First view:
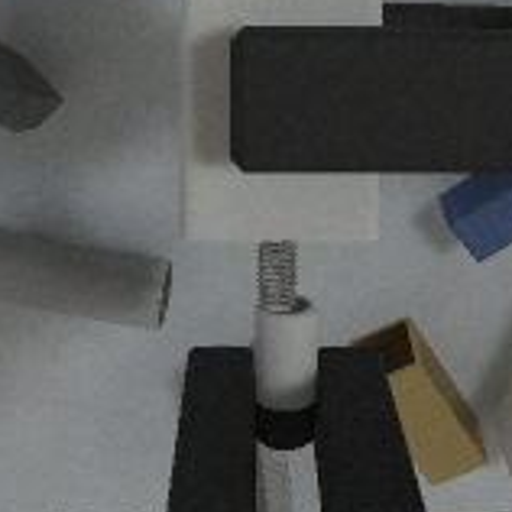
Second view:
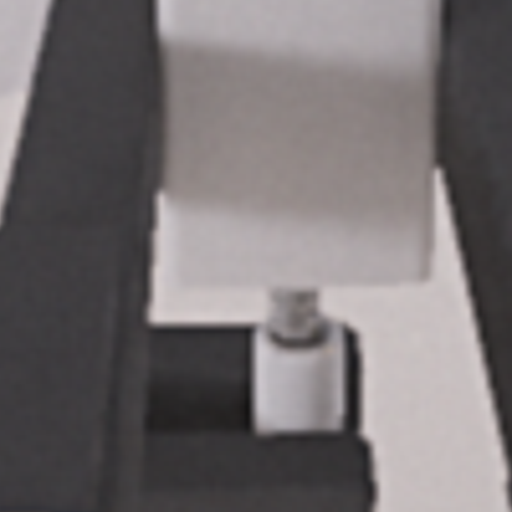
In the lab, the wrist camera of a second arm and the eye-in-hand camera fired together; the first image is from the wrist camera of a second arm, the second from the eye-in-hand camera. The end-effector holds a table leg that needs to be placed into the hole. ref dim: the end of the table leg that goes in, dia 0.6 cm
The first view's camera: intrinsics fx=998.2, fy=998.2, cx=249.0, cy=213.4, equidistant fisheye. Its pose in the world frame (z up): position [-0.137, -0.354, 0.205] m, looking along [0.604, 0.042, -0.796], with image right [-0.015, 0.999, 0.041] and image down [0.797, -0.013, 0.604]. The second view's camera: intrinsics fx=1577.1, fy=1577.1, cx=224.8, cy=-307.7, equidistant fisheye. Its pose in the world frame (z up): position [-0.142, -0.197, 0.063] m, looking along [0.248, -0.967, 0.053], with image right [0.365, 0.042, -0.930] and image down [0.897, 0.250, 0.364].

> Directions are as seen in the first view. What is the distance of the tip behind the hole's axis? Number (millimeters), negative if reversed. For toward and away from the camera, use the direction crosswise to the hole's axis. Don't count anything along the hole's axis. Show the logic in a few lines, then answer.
The first view: tip at (276, 305), hole at (286, 304)
The second view: tip at (294, 322), hole at (300, 331)
Let g be the gap along the axis, d the offset away from the first view's camera, and s the offset to the right in the first view
s ≈ -1.5 mm
In the first view it looks -0.1 mm out along the axis: 0.93 g + 0.37 d = -0.1
In the second view it looks -0.6 mm across the axis (right is positive): 1.0 d + 0.01 s = -0.6
Solving: g = 0.1 mm, d = -0.6 mm
=> -0.6

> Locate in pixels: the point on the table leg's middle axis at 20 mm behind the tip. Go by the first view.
(278, 180)

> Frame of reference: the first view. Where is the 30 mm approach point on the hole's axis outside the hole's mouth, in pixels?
(288, 114)

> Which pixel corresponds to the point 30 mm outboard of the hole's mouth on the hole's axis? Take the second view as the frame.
(301, 106)

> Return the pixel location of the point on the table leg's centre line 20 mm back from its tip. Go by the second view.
(295, 177)

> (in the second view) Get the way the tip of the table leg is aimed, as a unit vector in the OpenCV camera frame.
[0.02, 0.97, 0.25]

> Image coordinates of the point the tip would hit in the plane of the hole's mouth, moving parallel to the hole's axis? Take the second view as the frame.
(294, 323)

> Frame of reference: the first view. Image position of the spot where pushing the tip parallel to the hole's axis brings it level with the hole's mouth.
(276, 305)
